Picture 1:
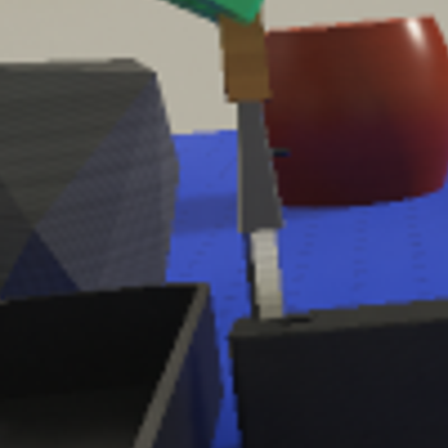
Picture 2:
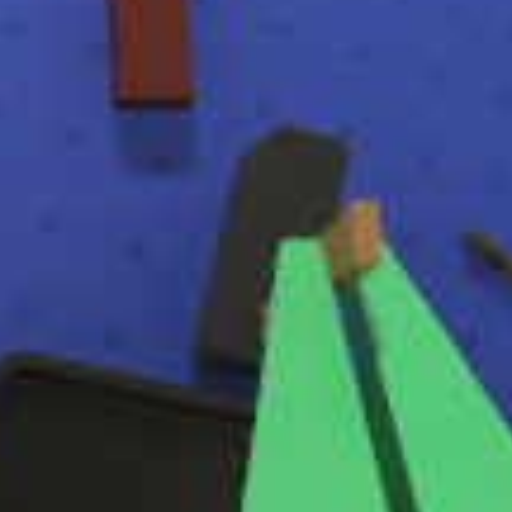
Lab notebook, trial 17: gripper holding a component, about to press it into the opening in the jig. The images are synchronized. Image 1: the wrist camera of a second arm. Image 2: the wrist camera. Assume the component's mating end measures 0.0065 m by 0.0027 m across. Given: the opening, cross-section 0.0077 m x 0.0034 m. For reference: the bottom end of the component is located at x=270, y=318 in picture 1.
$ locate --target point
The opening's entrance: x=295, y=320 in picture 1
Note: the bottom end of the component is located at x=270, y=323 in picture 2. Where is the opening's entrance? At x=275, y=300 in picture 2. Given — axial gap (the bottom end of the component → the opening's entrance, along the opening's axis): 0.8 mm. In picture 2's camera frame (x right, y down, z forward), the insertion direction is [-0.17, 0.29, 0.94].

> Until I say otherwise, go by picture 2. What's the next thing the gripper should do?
Tilt the component's rear end 5.0° toward the bottom of the picture and 7.8° to the far side, pivoting on its tip. Turn it 15.0° clockwise, as seen from its rear end. Shift the component 3.5 mm toward the top of the picture and 2.5 mm to the far side. Then slide it straight in.

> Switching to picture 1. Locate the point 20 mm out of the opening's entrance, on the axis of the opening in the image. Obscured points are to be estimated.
x=283, y=210

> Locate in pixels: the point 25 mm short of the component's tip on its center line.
x=256, y=177

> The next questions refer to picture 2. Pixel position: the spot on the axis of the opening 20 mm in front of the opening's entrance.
x=312, y=285

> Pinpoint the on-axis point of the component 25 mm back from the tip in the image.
x=294, y=301

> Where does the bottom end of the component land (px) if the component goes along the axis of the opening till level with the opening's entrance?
x=269, y=323

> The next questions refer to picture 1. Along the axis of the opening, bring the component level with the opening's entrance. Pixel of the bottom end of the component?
x=271, y=322

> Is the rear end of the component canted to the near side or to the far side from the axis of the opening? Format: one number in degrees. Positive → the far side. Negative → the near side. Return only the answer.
+9.3

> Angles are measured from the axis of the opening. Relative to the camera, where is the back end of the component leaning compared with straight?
Away from the camera

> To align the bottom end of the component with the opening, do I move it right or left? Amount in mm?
4.3 mm right
